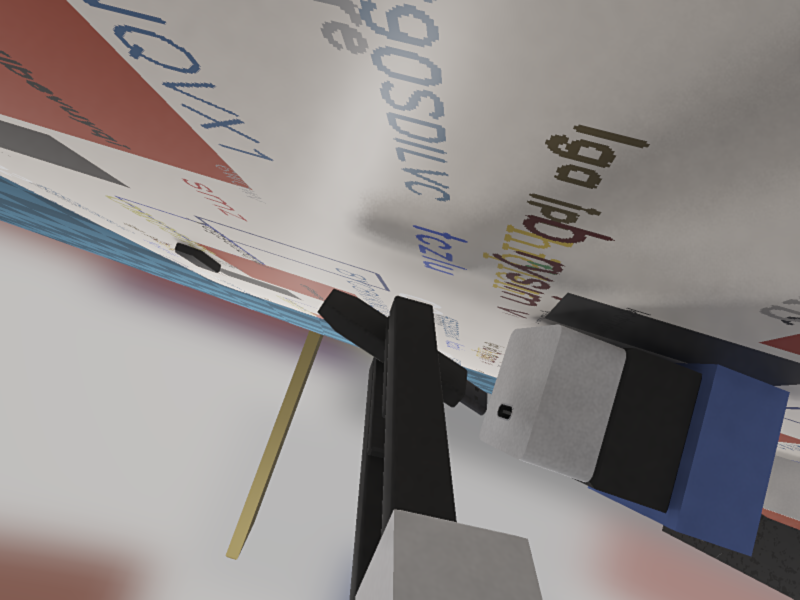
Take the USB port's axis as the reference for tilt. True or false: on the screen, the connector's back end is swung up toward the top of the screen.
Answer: True

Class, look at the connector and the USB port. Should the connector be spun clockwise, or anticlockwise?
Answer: anticlockwise

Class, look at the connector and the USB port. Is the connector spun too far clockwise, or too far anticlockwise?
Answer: clockwise

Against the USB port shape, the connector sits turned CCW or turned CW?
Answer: CW
